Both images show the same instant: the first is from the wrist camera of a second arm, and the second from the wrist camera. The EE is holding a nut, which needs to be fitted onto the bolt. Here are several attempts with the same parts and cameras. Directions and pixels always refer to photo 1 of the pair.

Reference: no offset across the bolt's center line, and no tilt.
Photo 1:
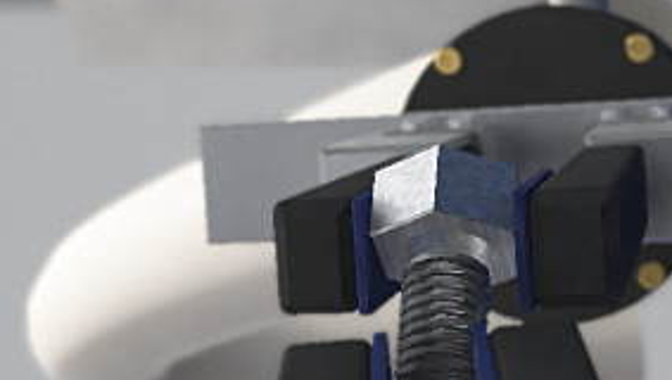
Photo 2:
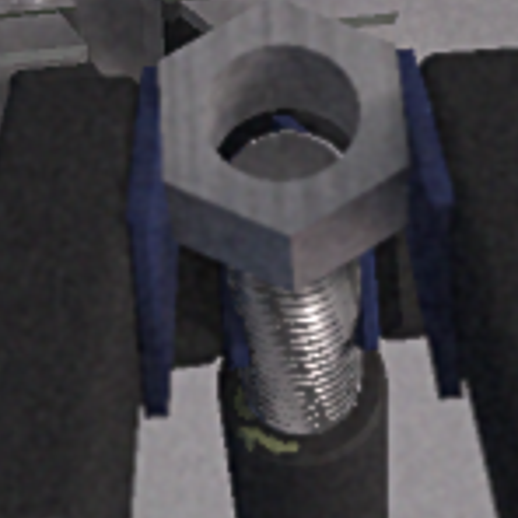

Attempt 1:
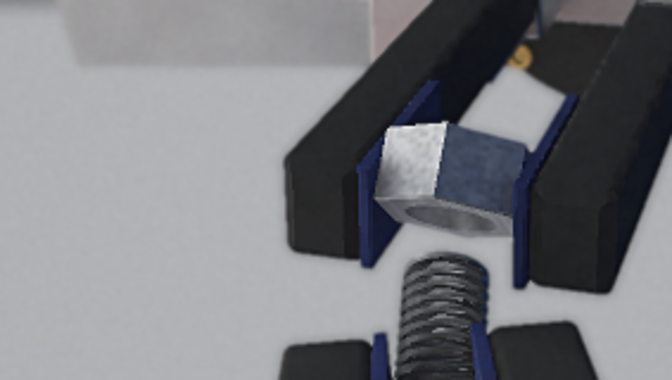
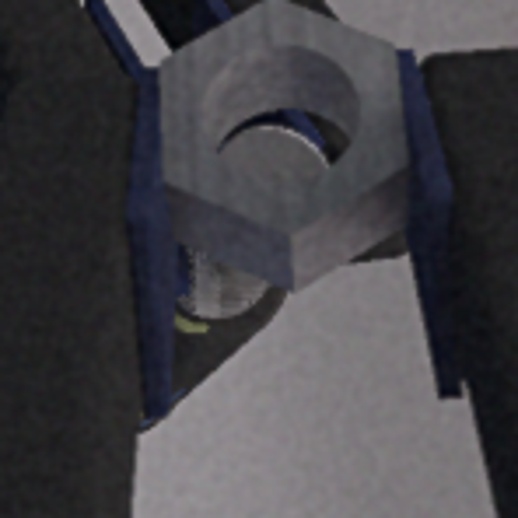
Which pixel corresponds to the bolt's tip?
(446, 272)
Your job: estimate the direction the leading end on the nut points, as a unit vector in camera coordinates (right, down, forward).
[-0.19, 0.95, -0.24]

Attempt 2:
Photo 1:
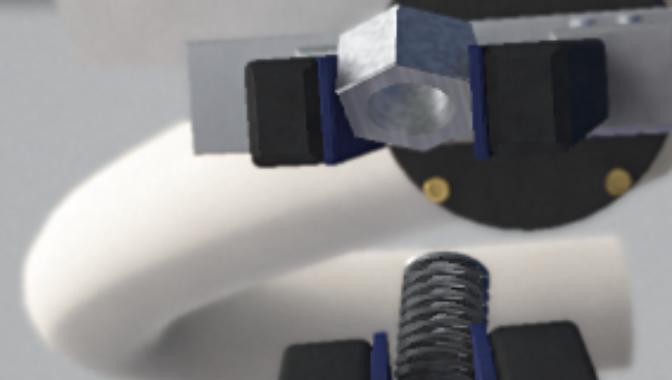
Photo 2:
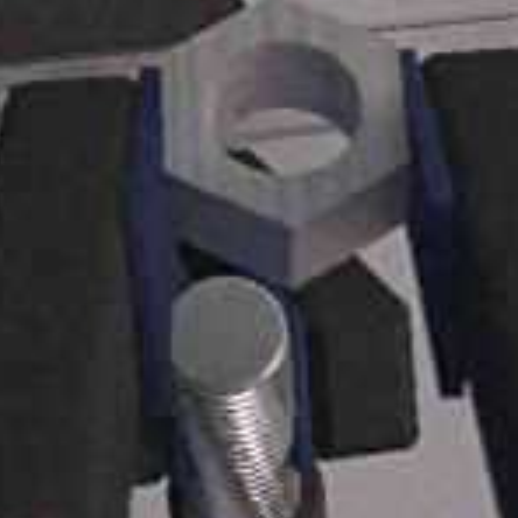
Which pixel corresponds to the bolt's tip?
(446, 272)
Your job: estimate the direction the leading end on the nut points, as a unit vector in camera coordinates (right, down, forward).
[-0.05, 0.83, -0.55]

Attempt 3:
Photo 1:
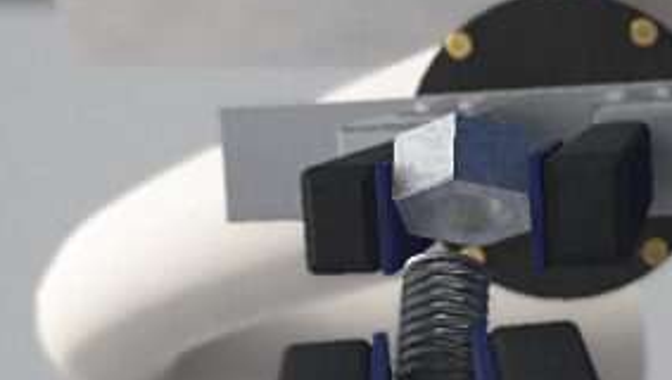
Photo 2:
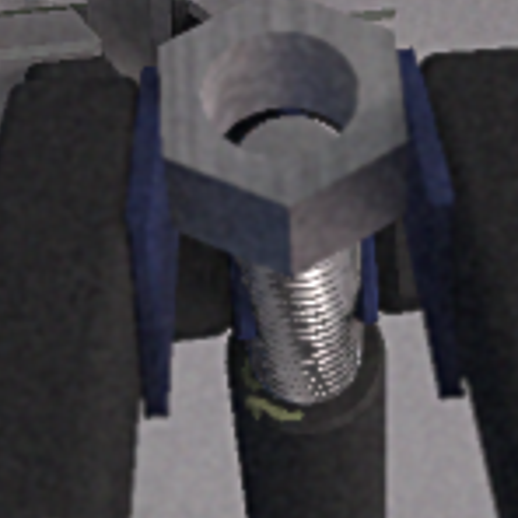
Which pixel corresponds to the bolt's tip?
(446, 272)
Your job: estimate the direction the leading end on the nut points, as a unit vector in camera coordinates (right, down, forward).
[-0.06, 0.88, -0.47]

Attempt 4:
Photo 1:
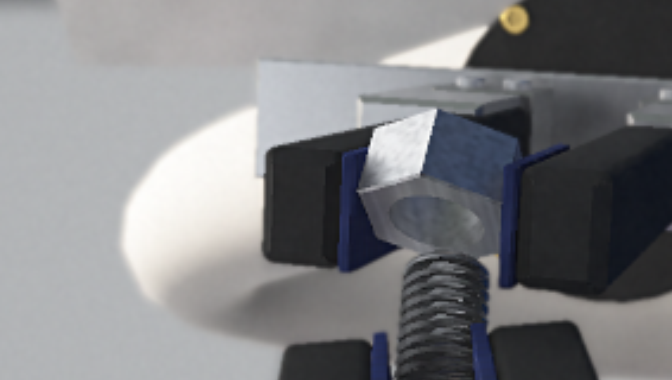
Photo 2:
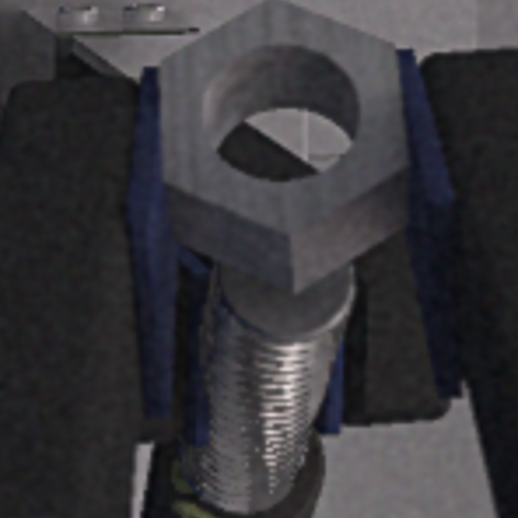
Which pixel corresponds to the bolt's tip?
(446, 272)
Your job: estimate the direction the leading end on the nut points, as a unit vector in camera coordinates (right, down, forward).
[-0.24, 0.82, -0.52]

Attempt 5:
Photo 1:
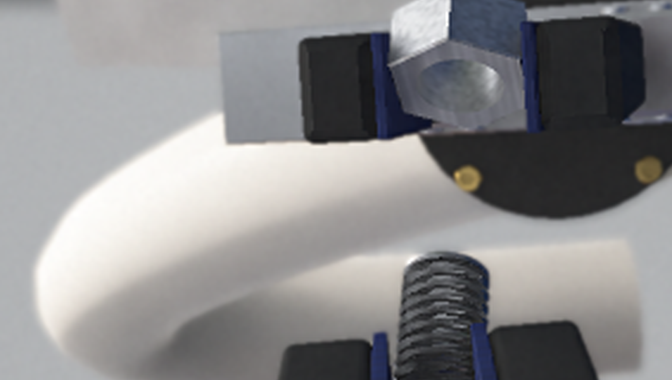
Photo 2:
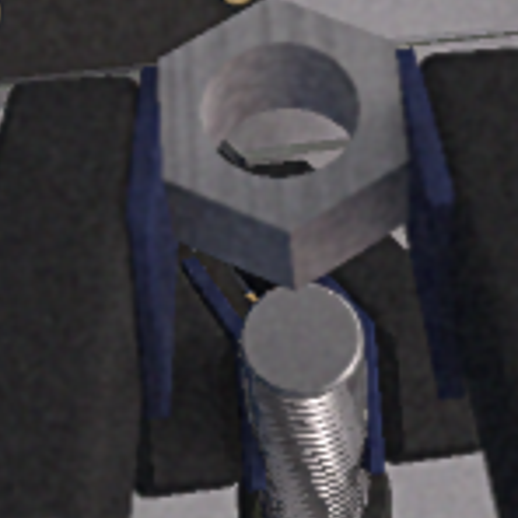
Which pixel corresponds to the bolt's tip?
(446, 272)
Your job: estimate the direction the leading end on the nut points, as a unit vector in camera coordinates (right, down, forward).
[-0.10, 0.82, -0.56]
